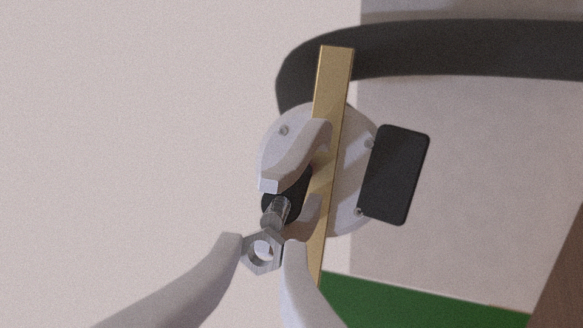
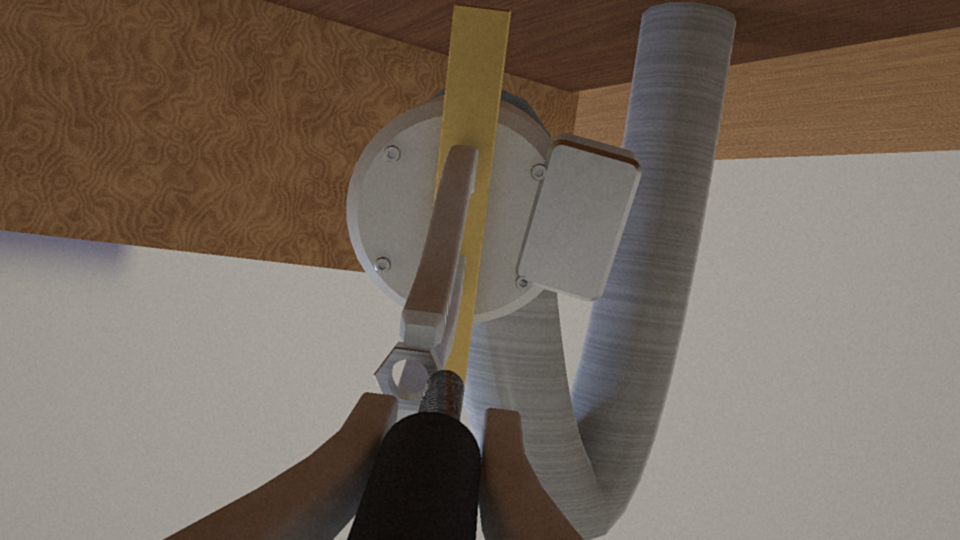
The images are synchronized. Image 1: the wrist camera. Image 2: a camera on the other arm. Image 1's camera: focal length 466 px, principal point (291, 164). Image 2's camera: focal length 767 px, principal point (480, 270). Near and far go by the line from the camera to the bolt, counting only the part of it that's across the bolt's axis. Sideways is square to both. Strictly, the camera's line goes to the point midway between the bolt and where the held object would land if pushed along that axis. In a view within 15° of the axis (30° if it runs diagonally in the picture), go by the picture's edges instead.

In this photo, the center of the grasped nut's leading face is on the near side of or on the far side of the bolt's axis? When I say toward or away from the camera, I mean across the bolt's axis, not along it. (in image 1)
far side
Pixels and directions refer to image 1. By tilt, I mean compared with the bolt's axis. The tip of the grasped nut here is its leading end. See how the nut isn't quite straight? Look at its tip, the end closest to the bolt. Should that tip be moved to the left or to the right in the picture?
Left
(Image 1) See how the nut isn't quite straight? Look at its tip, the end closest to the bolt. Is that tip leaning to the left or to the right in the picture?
Right
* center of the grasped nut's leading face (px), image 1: (266, 247)
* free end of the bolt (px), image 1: (271, 223)
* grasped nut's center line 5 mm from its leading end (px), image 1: (260, 253)
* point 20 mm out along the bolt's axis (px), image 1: (259, 246)
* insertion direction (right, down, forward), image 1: [0.08, -0.11, 0.99]
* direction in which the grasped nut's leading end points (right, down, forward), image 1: [0.22, -0.08, 0.97]
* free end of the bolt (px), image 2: (445, 387)
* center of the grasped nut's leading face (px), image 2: (408, 379)
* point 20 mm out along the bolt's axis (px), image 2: (453, 345)
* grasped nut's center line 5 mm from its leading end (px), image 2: (412, 373)
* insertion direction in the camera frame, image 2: [-0.03, 0.22, -0.98]
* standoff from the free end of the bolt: 2 mm
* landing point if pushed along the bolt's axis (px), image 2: (407, 383)
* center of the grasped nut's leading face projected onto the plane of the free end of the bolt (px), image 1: (267, 245)
